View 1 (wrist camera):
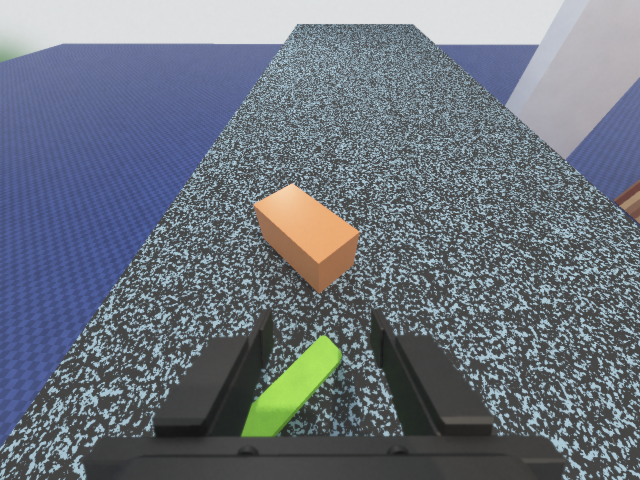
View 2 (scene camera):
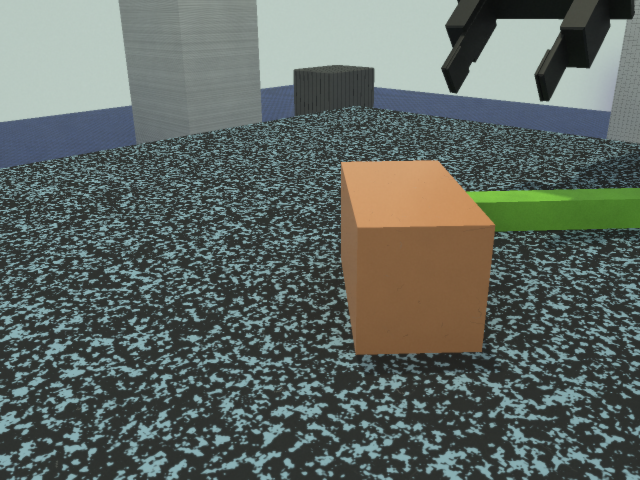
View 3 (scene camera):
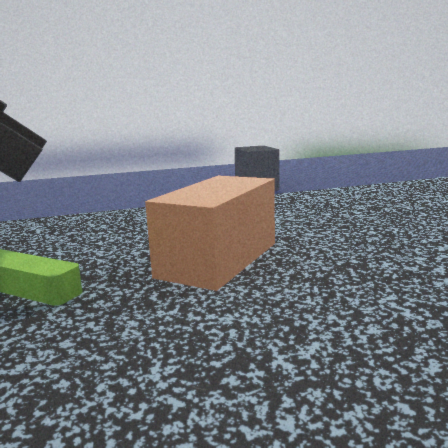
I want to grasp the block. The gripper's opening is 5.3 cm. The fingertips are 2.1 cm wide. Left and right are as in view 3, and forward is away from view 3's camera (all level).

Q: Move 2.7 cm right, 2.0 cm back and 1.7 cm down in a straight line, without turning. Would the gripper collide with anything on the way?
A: No.
